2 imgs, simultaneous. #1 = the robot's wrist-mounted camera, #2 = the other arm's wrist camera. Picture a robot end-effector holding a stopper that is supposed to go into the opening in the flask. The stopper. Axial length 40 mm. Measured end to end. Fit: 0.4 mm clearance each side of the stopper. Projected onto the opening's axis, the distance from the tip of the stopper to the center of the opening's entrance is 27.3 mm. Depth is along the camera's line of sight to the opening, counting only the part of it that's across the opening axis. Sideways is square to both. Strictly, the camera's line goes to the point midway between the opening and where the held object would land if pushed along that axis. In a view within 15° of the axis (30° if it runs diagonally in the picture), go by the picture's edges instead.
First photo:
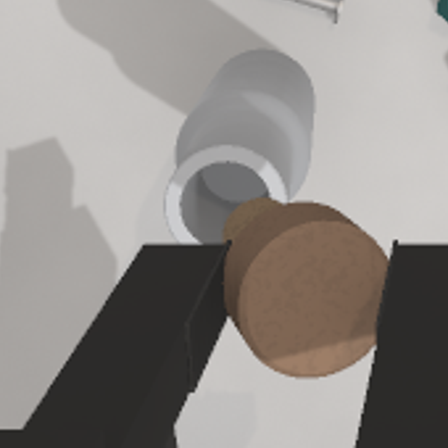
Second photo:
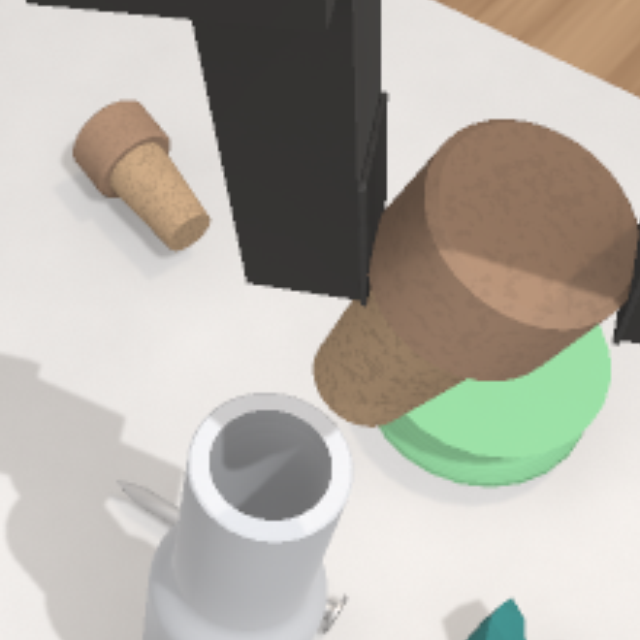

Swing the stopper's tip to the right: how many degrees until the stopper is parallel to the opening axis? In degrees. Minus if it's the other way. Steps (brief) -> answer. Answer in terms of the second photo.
Tip at (362, 377)
30 mm back along its center line: (489, 262)
If it were straight, that would be at (413, 238)
The difference has a component of 80.1 px to the right
At about 9.98 px/mm, that's 80.1 / 9.98 = 8.0 mm
Its back end leans asin(8.0 / 30) = 15° that way, so its tip points to the left
So: +15
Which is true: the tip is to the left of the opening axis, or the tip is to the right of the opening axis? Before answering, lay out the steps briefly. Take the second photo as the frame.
Tip at (362, 377), opening at (270, 464)
Gap along the axis ≈ 27.3 mm
Pushed straight in, it lands at (328, 471)
Its miss has a component of 57.4 px to the right
Scale that way ≈ 7.19 px/mm
Offset = 57.4 / 7.19 = 8.0 mm
So: right
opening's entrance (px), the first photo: (225, 205)
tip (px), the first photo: (260, 234)
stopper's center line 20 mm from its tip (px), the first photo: (287, 265)
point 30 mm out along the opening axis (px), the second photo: (298, 359)
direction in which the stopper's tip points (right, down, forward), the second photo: [-0.22, 0.35, 0.91]
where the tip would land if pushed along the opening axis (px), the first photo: (267, 197)
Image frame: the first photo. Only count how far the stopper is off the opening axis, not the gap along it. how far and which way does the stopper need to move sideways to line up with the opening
8.1 mm left
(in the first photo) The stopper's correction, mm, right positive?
-8.1 mm
